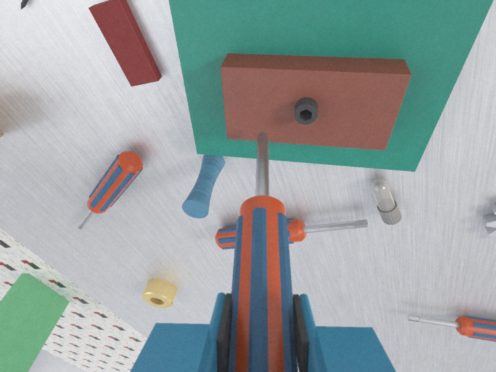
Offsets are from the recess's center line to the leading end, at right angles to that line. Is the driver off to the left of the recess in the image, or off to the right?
It's off to the left.
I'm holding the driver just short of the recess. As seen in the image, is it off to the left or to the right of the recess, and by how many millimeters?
To the left, 19.9 mm
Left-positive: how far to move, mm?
-19.9 mm
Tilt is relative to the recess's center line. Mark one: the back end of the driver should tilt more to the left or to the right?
left
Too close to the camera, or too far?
Too far.
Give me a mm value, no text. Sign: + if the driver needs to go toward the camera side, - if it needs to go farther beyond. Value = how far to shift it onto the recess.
14.4
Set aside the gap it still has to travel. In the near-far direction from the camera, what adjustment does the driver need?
Move it nearer the camera.
